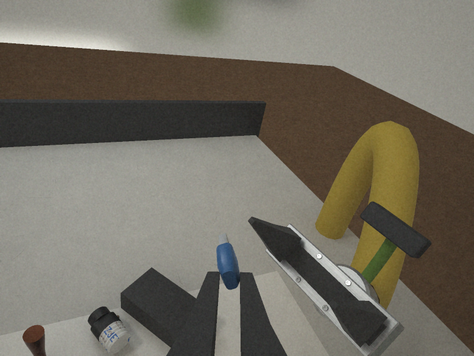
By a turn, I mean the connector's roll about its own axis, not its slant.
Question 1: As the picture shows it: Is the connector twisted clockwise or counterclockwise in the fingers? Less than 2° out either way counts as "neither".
counterclockwise
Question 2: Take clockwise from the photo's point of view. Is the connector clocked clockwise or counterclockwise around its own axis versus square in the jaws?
counterclockwise
